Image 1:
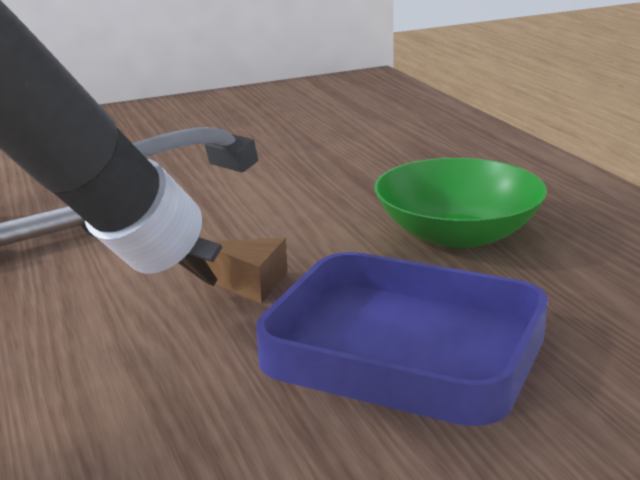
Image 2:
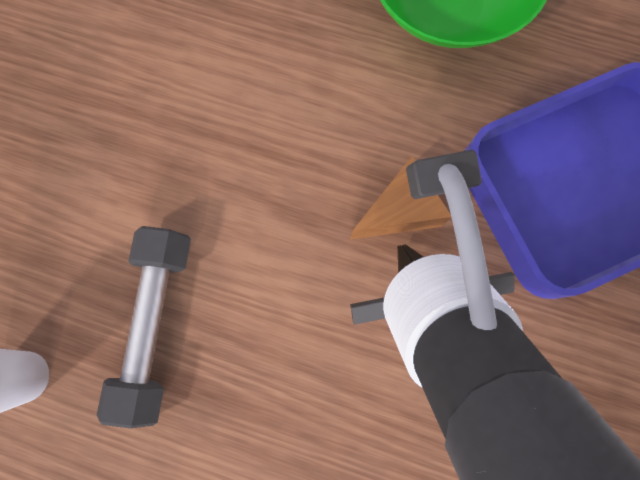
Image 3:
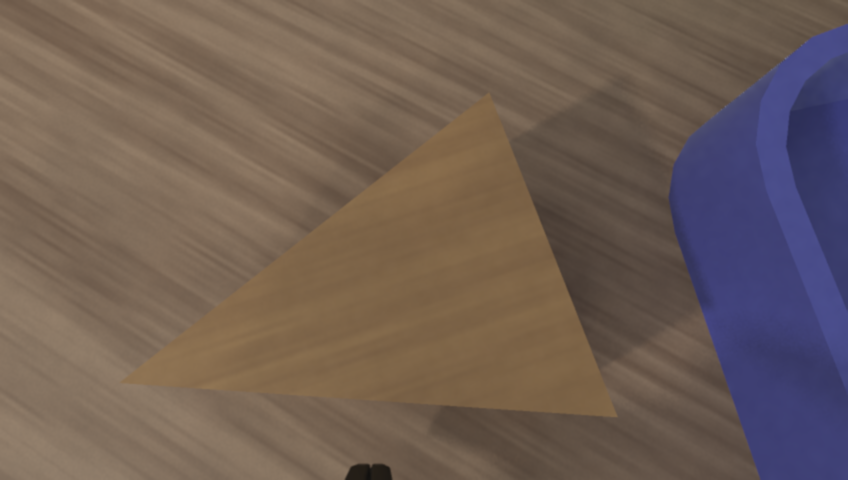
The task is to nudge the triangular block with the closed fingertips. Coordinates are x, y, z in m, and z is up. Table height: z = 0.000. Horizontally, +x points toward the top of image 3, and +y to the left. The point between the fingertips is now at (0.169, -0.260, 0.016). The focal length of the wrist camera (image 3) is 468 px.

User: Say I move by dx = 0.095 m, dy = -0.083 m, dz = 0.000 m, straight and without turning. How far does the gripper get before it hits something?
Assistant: About 0.021 m
